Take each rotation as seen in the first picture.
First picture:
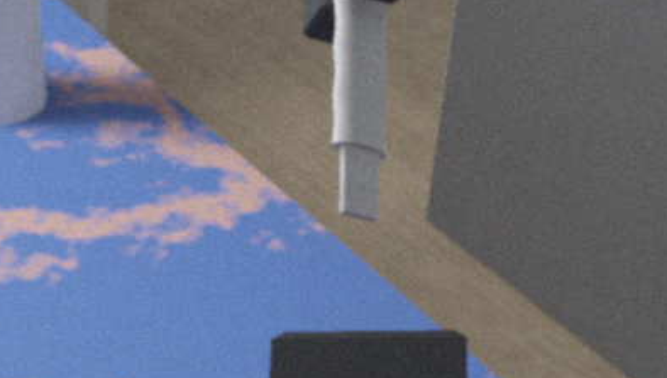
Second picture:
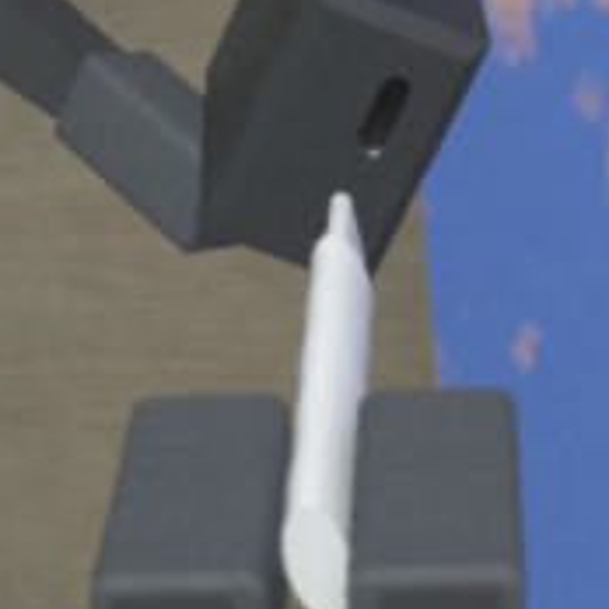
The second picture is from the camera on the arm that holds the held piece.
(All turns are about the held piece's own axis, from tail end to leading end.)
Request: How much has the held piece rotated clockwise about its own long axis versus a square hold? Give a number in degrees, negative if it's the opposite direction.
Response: 9

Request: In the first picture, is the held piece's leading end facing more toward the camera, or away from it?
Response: toward

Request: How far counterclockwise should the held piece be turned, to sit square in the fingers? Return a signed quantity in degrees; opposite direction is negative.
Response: 9
